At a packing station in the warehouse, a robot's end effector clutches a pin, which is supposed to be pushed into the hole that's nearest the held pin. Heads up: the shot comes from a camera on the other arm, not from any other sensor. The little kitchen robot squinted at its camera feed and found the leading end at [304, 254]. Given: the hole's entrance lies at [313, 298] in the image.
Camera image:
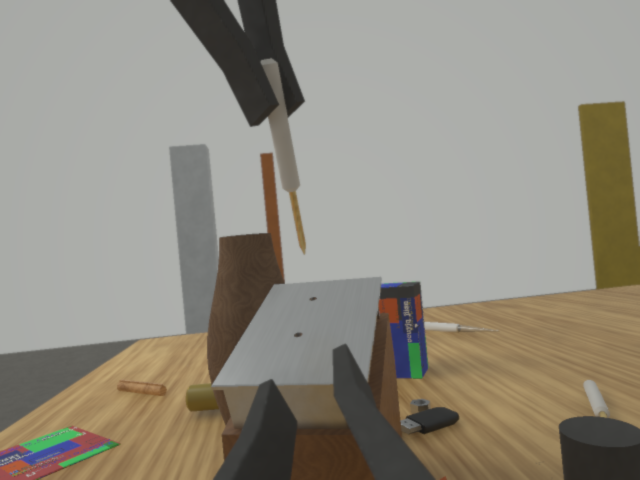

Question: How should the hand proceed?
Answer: It's lined up and straight, so push it straight in.
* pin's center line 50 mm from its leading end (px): [284, 152]
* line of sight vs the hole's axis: 63.8°
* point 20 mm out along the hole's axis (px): [305, 262]
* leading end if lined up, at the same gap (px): [304, 254]
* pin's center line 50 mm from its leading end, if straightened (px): [284, 152]
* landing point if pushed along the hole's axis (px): [313, 298]
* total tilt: 0.0°
